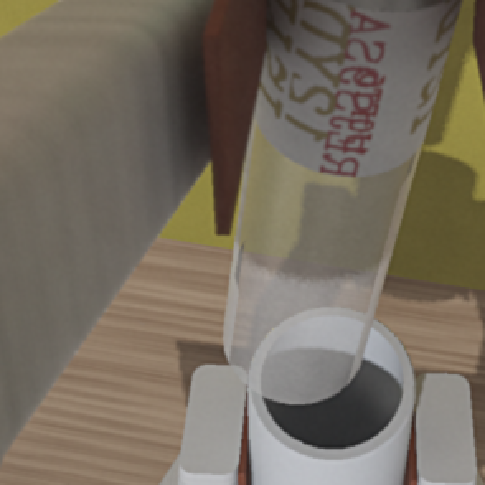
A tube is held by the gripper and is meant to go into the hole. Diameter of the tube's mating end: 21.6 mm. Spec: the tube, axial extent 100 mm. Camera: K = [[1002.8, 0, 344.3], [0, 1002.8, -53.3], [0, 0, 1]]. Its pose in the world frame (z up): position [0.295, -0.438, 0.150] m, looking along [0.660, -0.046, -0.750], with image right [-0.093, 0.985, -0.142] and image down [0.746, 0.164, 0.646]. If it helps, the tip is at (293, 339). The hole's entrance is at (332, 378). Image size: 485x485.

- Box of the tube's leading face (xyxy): [229, 284, 356, 400]
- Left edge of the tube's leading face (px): (230, 333)
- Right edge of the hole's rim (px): (403, 380)
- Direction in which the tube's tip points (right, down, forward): [-0.15, 0.80, 0.58]
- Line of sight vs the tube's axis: 33 degrees
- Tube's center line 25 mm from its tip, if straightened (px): (295, 233)
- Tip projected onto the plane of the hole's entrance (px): (293, 378)

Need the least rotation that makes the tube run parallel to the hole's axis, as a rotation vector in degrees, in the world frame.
[-1, 1, 6]

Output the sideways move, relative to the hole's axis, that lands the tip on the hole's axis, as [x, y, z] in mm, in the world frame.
[-0.3, 6.1, -0.9]

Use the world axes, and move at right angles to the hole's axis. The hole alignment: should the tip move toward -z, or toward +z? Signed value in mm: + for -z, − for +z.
0.9

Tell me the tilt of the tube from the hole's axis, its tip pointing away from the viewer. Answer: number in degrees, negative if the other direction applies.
0

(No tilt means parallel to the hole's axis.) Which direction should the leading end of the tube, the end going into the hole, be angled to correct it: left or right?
right

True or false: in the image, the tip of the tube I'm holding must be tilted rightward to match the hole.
True
